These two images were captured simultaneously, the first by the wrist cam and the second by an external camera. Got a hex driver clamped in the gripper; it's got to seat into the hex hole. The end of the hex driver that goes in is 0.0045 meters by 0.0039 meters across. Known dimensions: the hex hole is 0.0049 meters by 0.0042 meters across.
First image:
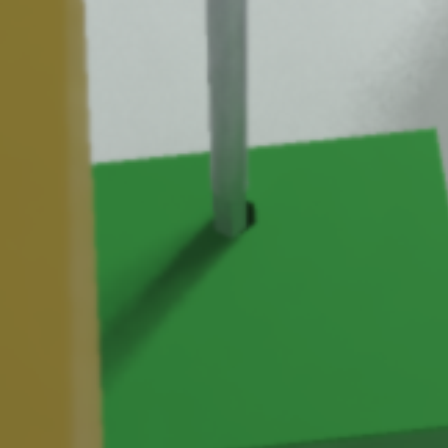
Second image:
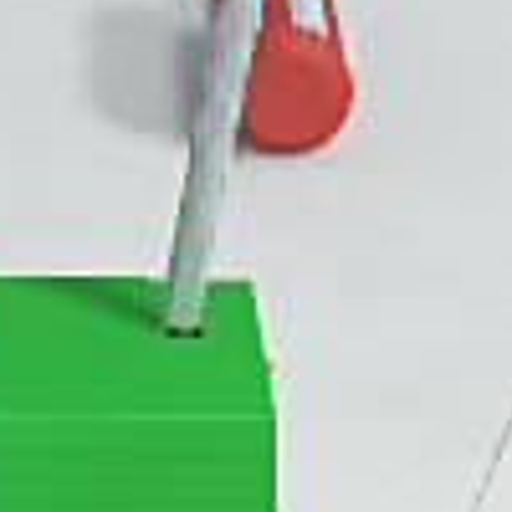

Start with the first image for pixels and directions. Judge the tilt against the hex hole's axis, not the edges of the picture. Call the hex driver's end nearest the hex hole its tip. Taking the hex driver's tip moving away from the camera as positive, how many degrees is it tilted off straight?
-9.7°
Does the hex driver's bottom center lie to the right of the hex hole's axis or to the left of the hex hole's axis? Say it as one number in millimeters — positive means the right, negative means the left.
-1.1
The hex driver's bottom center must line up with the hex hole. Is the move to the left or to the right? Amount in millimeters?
Right, 1.1 mm
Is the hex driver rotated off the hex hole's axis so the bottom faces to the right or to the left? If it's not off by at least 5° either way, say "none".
none
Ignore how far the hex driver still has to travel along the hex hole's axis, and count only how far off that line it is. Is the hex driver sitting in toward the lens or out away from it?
in
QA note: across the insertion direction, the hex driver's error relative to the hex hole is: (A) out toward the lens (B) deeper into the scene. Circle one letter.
A
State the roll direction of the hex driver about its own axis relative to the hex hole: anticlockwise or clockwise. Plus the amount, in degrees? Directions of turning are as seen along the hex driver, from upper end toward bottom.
Clockwise, 1.0°
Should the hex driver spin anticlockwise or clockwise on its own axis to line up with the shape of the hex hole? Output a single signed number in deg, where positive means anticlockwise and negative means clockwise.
1.0
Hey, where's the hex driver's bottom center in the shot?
(230, 221)
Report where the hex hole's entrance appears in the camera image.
(238, 214)
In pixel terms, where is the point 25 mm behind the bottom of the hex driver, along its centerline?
(228, 120)
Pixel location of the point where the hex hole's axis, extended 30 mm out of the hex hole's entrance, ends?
(241, 134)
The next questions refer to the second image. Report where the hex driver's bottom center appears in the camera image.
(177, 324)
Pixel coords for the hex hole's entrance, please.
(185, 332)
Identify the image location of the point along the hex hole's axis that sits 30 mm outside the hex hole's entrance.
(189, 70)
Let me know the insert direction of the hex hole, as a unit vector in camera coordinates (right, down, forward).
[0.00, 0.97, 0.24]
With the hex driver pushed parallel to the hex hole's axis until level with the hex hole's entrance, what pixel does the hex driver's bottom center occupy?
(177, 328)
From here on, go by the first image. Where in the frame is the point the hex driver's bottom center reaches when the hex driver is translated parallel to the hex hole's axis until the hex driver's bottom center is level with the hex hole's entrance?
(230, 222)
